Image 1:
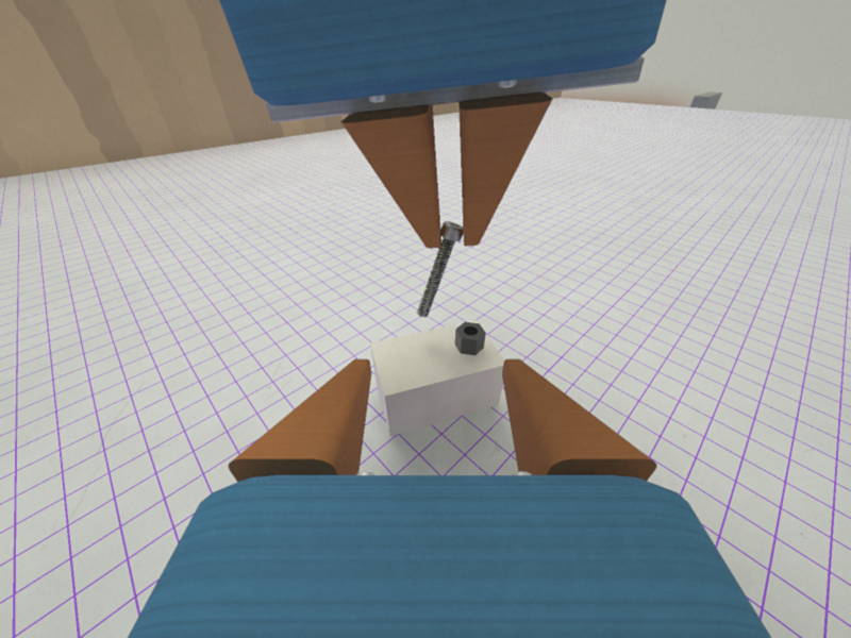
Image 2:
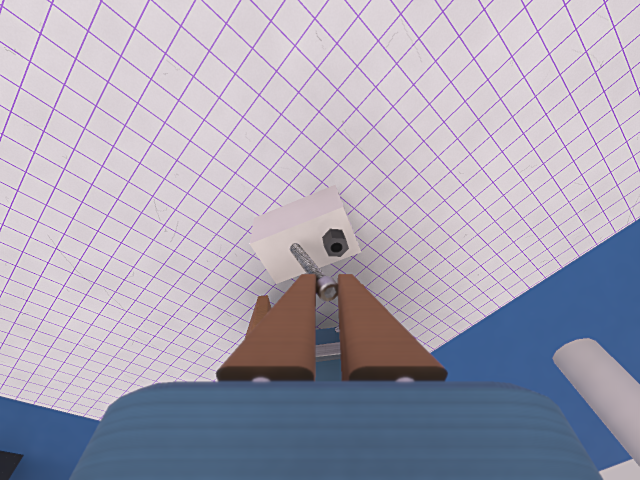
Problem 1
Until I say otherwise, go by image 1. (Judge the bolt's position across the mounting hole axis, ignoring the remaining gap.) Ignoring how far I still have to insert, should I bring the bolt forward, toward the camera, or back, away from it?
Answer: I should bring it forward.
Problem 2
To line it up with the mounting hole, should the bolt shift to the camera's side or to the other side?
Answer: the camera's side
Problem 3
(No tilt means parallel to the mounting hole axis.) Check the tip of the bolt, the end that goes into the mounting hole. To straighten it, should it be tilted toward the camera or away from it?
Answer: Away from it
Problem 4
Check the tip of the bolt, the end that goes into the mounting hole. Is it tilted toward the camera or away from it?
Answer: Toward the camera
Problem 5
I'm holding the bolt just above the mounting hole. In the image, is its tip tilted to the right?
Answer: No
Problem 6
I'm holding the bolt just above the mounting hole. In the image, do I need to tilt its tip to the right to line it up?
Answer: Yes
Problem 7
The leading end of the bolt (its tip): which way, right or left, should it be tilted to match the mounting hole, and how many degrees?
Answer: Right, 17°
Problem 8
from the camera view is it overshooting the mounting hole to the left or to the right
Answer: to the left
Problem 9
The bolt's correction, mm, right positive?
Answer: 23.0 mm
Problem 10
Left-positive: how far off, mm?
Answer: 23.0 mm
